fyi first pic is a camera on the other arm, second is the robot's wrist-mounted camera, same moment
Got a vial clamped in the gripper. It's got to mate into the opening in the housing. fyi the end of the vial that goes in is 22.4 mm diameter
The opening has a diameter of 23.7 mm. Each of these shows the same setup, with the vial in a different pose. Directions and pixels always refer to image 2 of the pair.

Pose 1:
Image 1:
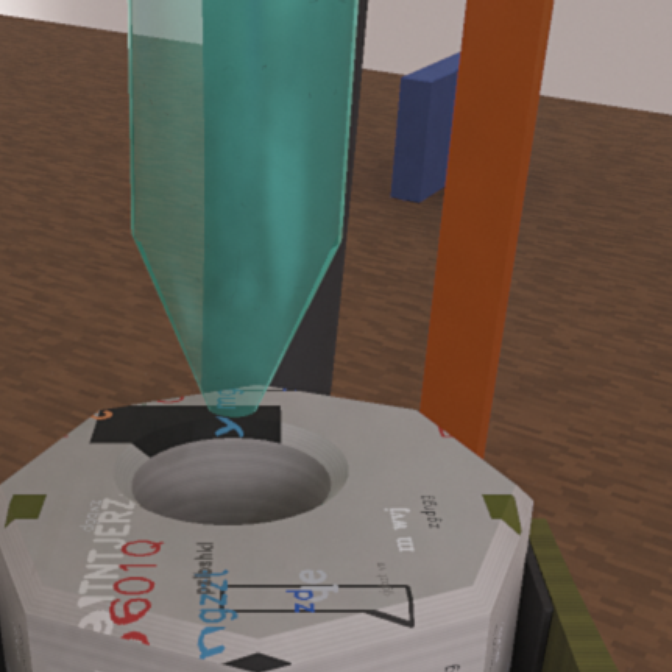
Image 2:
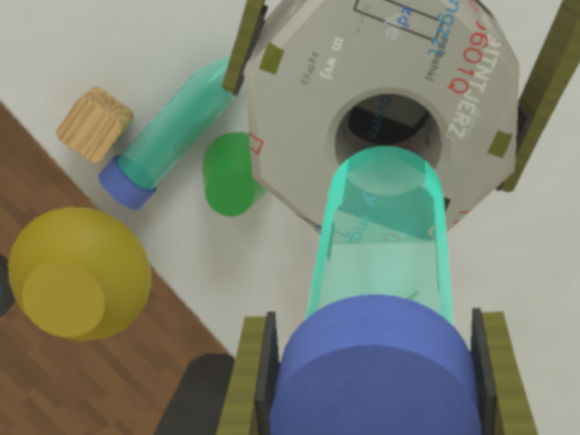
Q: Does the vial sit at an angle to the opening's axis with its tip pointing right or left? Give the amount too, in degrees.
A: 2 degrees right

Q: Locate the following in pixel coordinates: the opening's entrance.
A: [388, 148]

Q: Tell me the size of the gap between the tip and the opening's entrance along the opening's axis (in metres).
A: 0.0074

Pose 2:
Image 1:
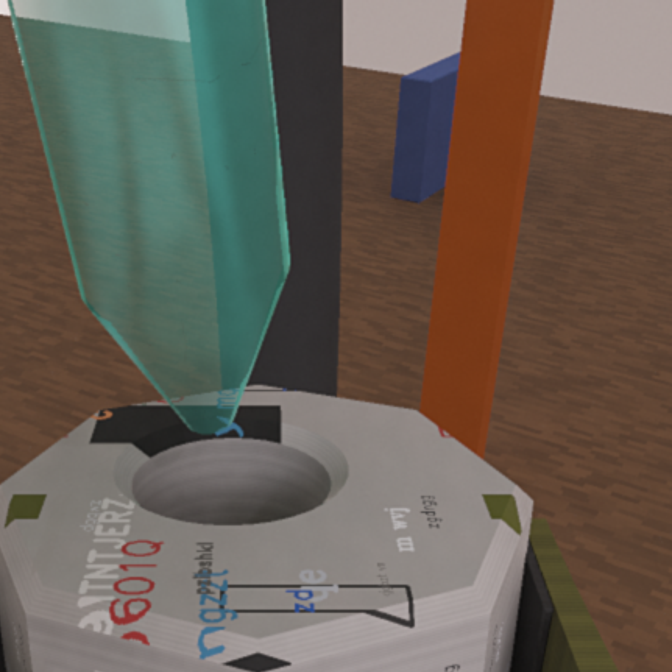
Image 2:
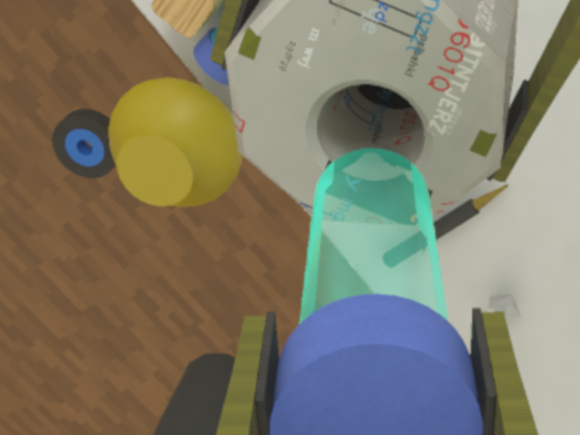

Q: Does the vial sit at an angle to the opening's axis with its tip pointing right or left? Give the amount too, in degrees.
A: 7 degrees left

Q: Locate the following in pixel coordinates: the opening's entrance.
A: [368, 138]

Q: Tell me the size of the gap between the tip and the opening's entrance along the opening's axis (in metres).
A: 0.0048

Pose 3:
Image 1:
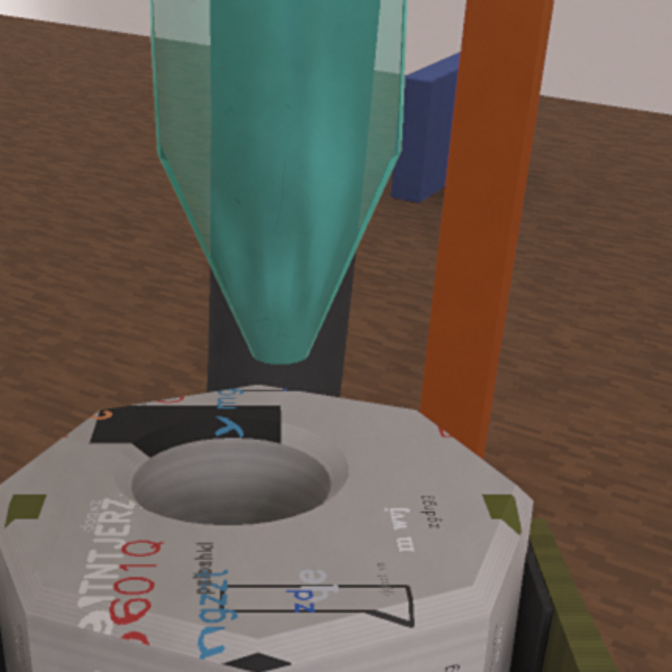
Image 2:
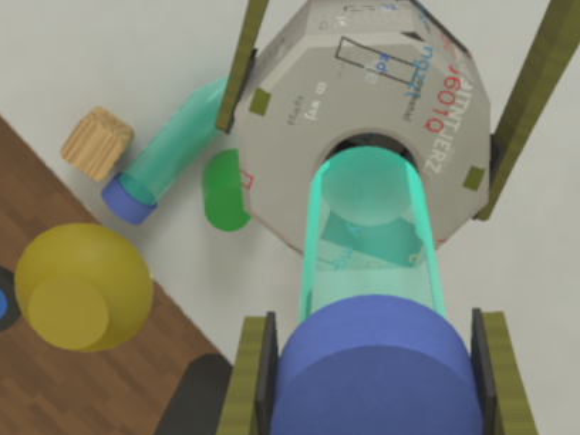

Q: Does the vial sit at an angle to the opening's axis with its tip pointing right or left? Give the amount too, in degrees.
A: 1 degree left

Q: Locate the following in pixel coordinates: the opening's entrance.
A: [369, 183]

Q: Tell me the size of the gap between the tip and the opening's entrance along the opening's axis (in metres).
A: 0.0183
